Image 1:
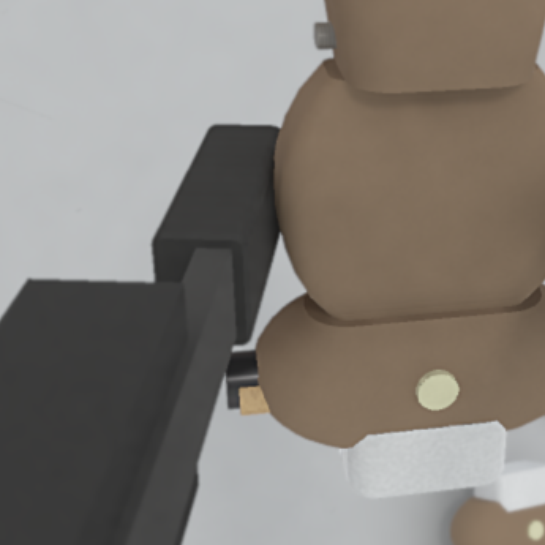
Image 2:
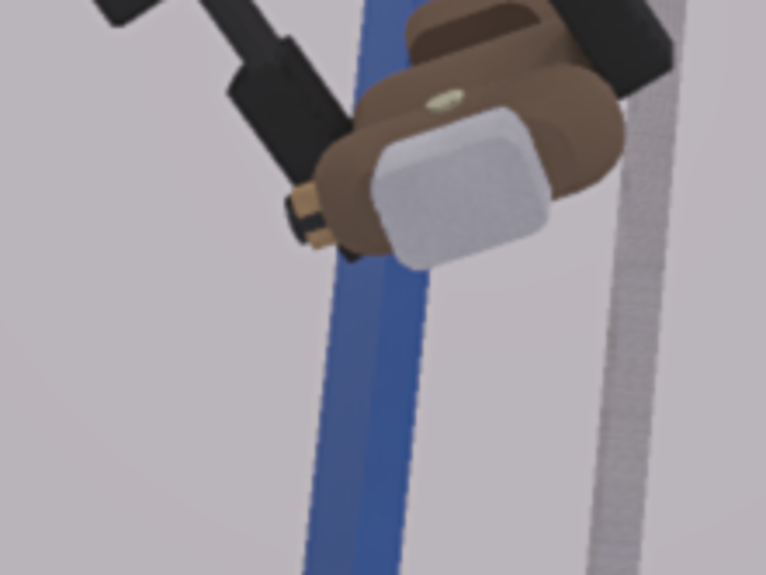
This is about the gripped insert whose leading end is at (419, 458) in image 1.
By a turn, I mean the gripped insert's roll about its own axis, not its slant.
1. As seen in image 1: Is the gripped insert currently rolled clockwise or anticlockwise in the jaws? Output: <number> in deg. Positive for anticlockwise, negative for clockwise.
+13

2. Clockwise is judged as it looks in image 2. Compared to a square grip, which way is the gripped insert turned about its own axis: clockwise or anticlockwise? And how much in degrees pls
clockwise, 13°

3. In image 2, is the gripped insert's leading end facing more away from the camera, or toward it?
toward

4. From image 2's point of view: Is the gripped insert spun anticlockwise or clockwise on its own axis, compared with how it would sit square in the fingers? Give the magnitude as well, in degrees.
clockwise, 13°
